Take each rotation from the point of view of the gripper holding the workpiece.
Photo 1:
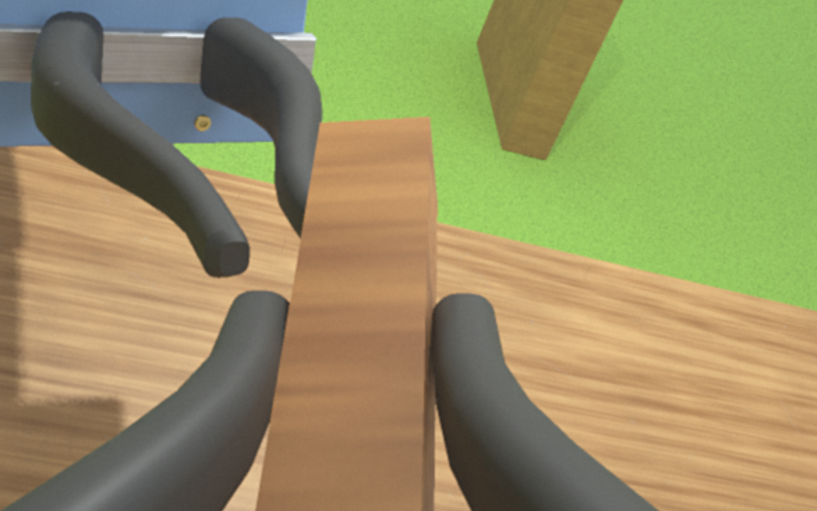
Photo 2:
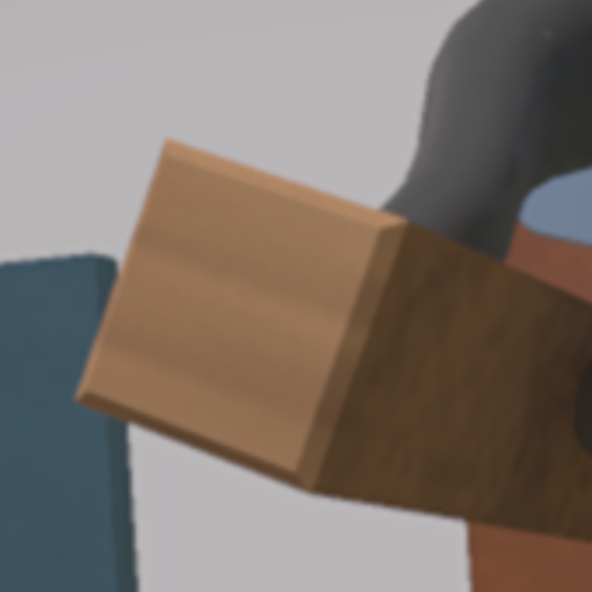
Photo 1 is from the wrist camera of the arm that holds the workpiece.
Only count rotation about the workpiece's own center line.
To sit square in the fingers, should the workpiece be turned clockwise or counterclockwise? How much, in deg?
Clockwise, 5.8°
